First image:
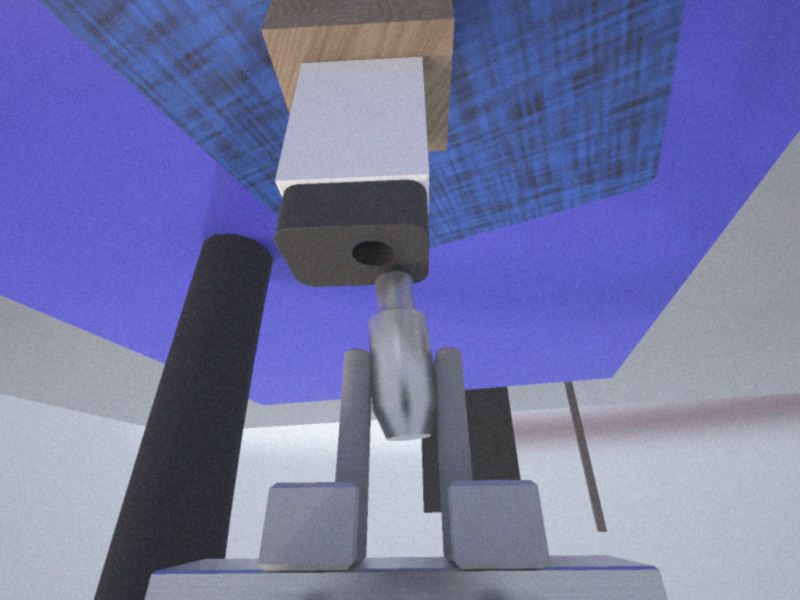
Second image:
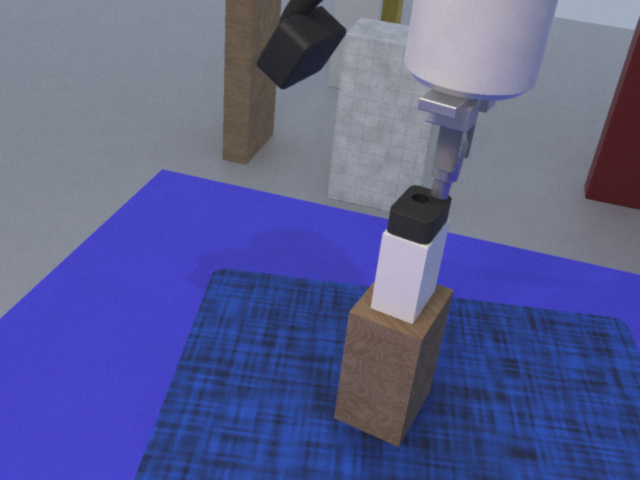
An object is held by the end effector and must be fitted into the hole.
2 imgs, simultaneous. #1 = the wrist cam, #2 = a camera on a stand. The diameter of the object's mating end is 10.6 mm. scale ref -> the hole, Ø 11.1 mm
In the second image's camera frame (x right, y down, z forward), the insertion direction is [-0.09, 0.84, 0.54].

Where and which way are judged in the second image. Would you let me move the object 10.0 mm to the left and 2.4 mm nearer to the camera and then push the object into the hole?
Not yet. Tilt the object's tail end 3.9 deg to the left and 3.8 deg nearer to the camera, pivoting on its tip. Then make that move, and push it straight in.

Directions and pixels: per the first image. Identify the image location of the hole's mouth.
(372, 253)

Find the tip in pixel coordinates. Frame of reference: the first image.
(393, 276)

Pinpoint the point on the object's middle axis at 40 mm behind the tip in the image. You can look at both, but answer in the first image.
(407, 422)

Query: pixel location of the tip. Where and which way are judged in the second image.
(438, 197)

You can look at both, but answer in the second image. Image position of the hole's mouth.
(420, 198)

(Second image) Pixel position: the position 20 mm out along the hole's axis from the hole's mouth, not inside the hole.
(426, 168)

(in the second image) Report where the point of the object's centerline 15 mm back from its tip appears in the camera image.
(444, 174)

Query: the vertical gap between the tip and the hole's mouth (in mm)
1.4 mm

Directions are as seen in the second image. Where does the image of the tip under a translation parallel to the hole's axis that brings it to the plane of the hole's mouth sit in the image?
(437, 199)

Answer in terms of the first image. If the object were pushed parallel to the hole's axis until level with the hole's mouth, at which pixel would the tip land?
(393, 272)
